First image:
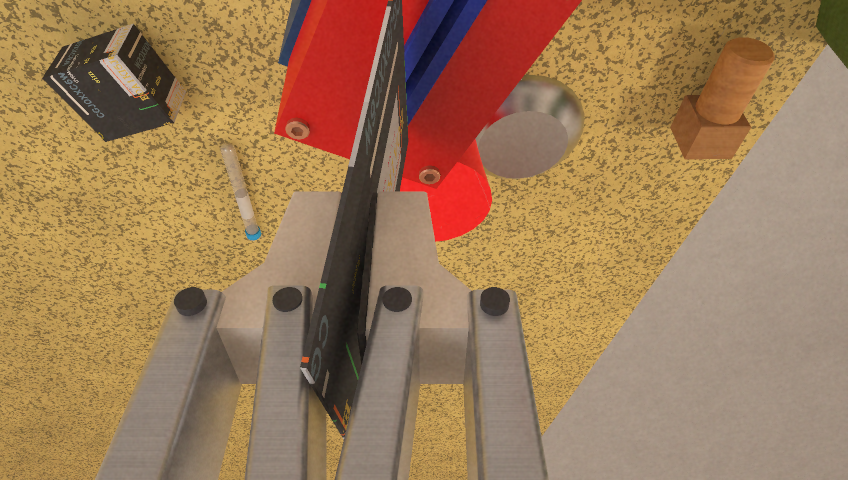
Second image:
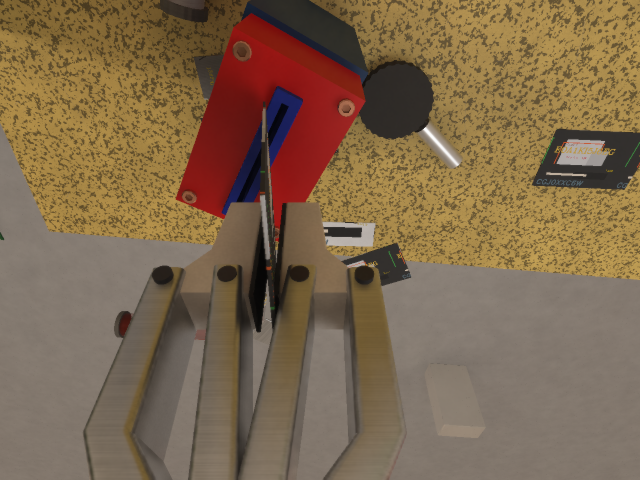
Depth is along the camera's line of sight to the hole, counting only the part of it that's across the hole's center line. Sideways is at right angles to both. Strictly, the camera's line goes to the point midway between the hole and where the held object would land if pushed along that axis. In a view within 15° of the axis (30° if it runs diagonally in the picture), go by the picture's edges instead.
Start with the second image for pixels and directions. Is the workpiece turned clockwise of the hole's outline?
No.

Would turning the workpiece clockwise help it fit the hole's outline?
Yes.

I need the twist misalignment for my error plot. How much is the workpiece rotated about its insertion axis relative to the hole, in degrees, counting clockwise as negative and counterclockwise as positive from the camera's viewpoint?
28°

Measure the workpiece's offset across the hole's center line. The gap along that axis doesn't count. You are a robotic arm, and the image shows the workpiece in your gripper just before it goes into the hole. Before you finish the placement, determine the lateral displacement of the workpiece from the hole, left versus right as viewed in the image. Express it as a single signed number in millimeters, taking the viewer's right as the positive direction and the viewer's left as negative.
+5.2 mm

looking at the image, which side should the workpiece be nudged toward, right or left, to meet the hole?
left

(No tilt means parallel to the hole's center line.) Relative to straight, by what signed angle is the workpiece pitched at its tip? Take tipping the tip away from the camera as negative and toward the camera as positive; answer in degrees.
-9°

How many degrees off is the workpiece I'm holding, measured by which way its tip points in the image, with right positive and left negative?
-5°

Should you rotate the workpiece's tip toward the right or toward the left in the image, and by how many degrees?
Toward the right, 5°
